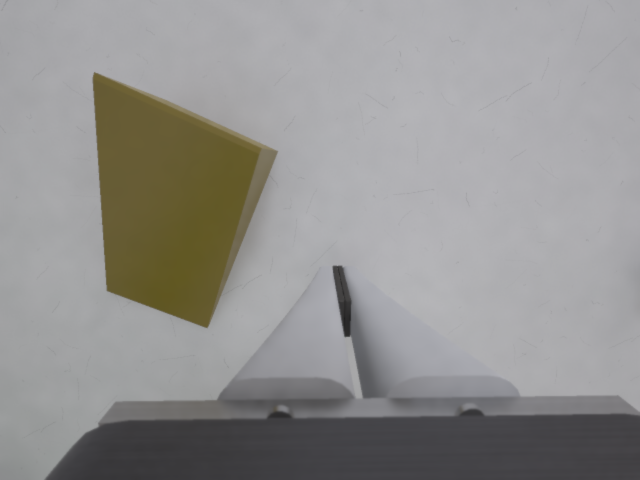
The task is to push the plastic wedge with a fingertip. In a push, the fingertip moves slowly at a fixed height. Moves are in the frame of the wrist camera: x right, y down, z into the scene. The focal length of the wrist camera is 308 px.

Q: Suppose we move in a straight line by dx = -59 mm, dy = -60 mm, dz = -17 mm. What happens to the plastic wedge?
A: It slides, and turns counterclockwise by about 40° (seen from above).
